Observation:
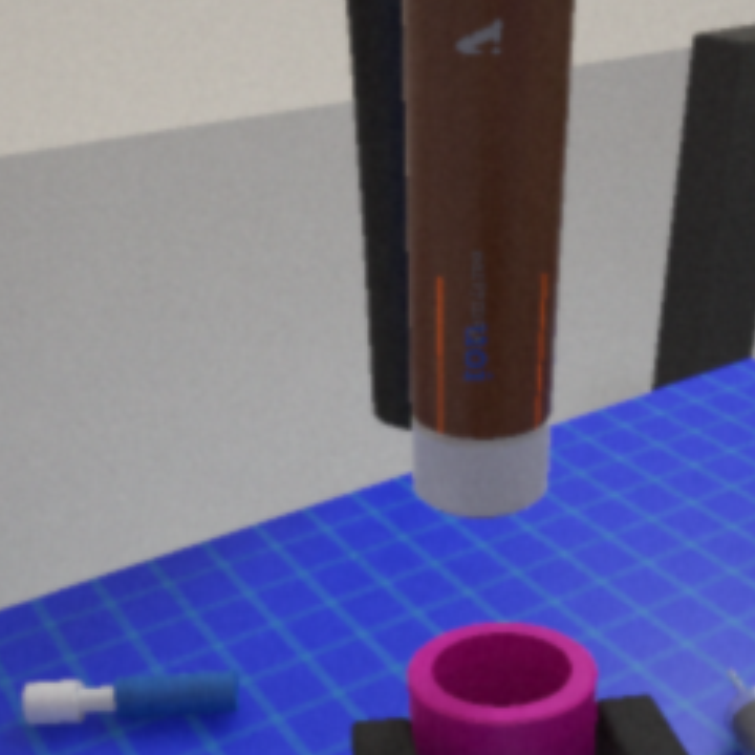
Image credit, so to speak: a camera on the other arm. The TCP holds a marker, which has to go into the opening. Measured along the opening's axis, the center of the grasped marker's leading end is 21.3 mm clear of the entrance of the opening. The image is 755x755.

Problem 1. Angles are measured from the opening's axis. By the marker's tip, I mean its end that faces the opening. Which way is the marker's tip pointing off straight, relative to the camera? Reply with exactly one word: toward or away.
away

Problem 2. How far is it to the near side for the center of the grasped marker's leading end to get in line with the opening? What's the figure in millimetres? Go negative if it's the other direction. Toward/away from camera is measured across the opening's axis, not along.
7.1
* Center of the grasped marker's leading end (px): [479, 489]
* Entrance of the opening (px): [501, 667]
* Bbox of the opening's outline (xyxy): [431, 632, 572, 707]
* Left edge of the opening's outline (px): [431, 668]
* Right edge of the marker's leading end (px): [538, 490]
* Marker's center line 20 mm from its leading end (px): [482, 331]
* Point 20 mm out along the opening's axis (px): [499, 522]
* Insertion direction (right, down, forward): [0.04, 0.87, 0.49]
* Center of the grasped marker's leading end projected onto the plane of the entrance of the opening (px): [483, 639]
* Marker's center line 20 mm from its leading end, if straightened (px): [476, 326]
